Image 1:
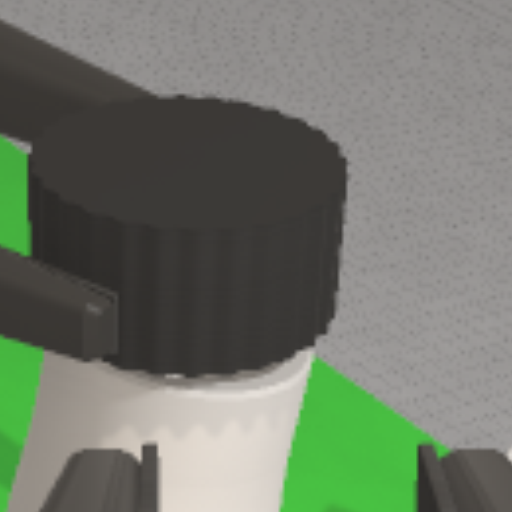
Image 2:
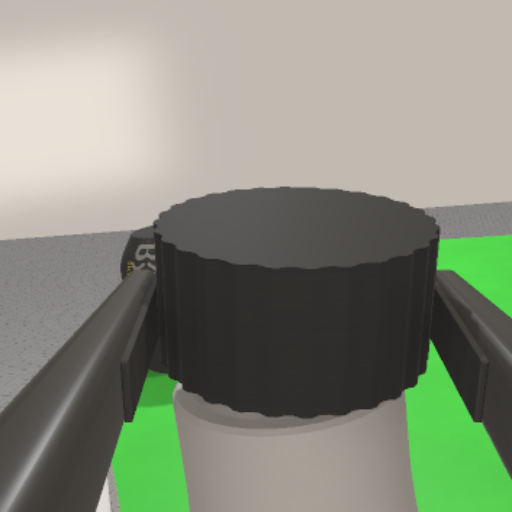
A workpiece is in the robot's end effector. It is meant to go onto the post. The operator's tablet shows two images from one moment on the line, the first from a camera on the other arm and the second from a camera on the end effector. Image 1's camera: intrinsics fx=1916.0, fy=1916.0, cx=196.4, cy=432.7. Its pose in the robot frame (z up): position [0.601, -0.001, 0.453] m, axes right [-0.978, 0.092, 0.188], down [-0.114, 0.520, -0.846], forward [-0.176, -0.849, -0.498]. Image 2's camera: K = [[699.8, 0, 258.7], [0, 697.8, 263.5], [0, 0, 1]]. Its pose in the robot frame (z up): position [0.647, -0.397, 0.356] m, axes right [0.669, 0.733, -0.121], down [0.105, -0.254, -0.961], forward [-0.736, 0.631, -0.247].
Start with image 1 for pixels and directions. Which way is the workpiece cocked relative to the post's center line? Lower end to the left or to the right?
right
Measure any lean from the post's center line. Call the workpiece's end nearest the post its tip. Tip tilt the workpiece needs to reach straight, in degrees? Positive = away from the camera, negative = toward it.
-3°
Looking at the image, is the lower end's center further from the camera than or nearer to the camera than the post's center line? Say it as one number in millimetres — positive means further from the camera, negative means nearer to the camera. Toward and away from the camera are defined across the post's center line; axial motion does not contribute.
-2
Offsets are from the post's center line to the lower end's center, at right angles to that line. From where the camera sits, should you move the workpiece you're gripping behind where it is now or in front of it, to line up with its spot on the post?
Behind
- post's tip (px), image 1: (183,326)
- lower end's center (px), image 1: (182,298)
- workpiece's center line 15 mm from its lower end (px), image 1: (186,223)
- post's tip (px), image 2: (286,375)
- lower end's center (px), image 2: (292,346)
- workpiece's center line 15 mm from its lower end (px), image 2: (294,279)
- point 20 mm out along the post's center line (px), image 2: (275,284)
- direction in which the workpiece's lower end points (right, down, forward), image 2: [0.00, 0.94, 0.34]
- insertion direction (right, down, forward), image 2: [0.12, 0.96, 0.25]
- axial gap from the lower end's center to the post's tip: 6 mm
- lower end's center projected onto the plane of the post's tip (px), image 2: (296,374)
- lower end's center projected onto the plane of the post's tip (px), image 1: (176,329)
